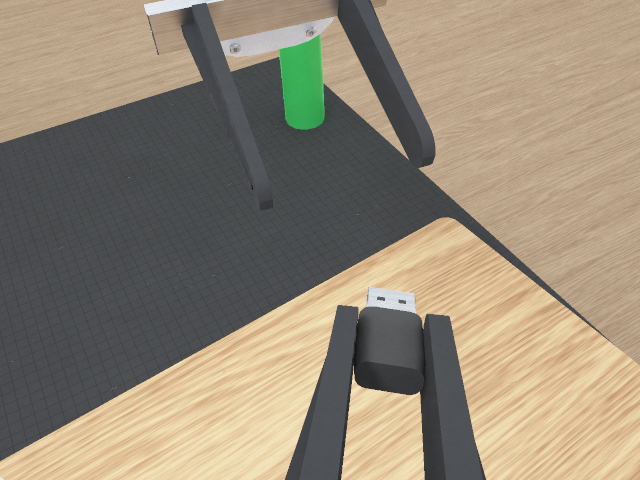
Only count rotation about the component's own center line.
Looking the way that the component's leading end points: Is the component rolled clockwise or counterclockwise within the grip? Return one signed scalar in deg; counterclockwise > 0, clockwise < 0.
-3
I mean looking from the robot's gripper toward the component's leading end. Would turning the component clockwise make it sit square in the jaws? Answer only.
No
